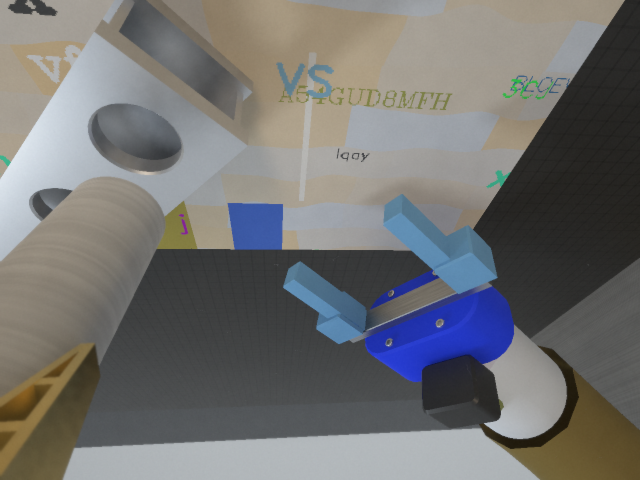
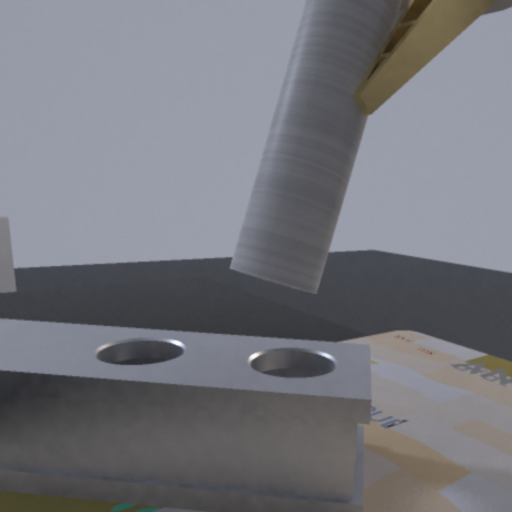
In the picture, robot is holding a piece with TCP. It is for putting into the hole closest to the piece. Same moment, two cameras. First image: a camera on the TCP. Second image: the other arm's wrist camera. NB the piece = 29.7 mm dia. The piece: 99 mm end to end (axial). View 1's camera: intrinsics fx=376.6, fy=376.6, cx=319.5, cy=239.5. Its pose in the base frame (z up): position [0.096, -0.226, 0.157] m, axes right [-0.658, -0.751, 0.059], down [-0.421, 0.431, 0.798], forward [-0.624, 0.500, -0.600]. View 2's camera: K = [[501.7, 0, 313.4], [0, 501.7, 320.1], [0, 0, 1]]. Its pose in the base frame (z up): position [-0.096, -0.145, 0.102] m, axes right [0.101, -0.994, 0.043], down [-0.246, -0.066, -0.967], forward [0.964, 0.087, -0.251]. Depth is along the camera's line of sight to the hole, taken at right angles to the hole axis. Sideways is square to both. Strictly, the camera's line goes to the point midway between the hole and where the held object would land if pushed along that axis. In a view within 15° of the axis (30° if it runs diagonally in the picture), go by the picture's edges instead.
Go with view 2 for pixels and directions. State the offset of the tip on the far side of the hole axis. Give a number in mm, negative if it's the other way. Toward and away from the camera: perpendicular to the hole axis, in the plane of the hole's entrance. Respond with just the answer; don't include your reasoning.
-3
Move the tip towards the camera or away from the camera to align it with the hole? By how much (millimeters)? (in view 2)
3 mm away
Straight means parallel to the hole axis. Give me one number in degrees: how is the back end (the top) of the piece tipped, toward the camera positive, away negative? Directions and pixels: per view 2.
-11.6°
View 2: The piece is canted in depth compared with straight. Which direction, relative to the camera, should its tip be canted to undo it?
Away from the camera
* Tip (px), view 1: [118, 217]
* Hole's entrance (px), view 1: [137, 142]
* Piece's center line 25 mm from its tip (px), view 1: [84, 264]
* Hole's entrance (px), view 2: [293, 361]
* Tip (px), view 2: [273, 281]
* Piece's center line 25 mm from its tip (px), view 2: [294, 208]
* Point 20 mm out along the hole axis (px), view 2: [295, 306]
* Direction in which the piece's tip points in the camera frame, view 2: [-0.28, 0.96, 0.04]
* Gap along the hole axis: 29 mm
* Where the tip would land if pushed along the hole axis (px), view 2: [271, 363]
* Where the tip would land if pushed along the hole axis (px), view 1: [138, 159]
